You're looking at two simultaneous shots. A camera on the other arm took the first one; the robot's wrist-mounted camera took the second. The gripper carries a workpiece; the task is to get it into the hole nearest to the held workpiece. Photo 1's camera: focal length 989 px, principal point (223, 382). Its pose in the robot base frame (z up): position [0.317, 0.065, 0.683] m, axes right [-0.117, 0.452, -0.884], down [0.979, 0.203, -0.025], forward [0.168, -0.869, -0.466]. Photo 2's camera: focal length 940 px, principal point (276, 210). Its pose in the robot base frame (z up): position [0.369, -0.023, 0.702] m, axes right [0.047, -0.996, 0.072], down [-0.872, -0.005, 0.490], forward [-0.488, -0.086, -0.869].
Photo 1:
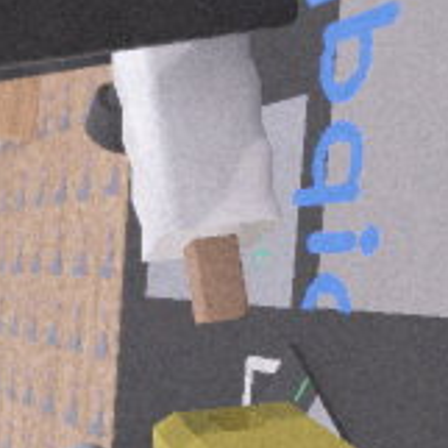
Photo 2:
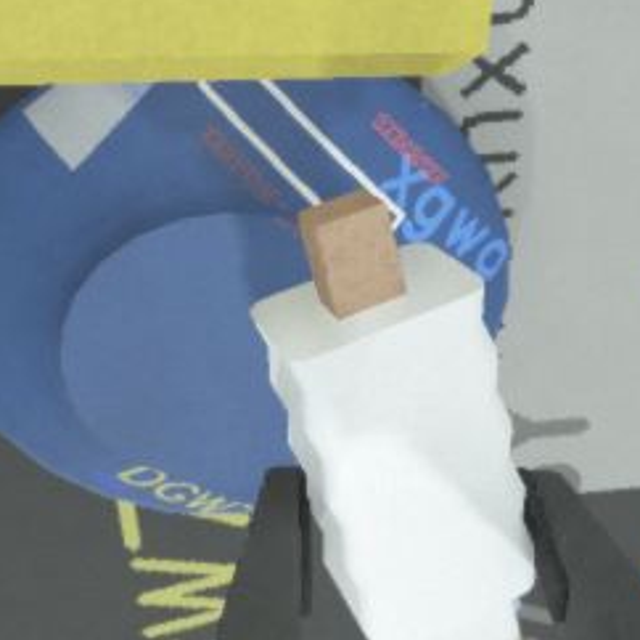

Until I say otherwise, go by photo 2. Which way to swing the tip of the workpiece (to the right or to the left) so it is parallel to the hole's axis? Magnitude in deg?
right, 16°

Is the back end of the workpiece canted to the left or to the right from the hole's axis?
right

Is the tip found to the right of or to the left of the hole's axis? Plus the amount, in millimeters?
0 mm

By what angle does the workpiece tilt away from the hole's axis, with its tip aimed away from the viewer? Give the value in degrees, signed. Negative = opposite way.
-2

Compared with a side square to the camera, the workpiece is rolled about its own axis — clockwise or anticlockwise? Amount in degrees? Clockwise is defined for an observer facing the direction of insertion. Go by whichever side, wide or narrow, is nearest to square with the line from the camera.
clockwise, 17°

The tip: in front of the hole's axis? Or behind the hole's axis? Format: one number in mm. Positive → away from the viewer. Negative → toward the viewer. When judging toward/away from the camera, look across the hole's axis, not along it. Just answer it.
-2

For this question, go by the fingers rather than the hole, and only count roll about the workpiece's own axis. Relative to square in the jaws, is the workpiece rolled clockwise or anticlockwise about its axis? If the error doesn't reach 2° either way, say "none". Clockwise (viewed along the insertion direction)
clockwise

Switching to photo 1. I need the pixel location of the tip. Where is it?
(221, 318)

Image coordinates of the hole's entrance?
(238, 421)

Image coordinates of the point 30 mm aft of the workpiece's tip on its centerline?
(180, 63)

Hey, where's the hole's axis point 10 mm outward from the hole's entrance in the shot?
(236, 338)

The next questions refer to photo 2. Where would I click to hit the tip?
(340, 207)

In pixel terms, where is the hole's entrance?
(343, 60)

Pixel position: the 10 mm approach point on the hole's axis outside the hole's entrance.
(337, 172)

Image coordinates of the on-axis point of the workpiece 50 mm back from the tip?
(446, 634)

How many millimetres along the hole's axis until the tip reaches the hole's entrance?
13 mm

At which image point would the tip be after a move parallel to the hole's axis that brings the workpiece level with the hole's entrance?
(349, 65)

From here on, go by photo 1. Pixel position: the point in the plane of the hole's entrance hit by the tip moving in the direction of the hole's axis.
(224, 423)
